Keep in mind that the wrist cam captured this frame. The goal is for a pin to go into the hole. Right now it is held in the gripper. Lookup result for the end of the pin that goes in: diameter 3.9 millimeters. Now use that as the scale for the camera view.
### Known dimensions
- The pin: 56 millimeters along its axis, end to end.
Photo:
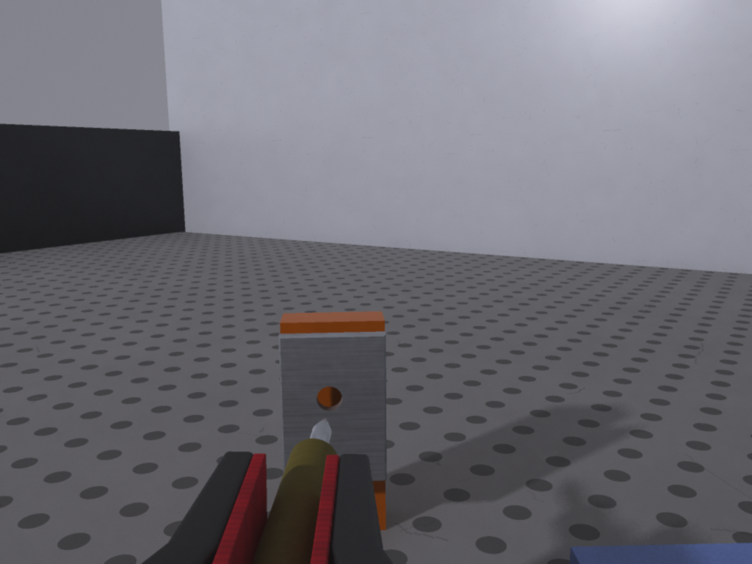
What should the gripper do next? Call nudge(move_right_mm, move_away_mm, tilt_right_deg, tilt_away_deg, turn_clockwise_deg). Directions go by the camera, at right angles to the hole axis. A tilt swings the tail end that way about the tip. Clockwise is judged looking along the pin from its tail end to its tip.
nudge(0.8, 1.3, 6, -3, 0)

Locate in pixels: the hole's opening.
(329, 398)

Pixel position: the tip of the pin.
(325, 419)

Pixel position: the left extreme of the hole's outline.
(316, 398)

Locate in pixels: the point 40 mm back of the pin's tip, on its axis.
(293, 534)

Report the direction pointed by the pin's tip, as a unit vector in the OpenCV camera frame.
[0.04, -0.22, 0.97]

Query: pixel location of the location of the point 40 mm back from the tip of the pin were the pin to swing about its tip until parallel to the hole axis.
(321, 523)

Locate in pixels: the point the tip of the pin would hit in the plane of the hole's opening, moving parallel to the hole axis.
(326, 393)
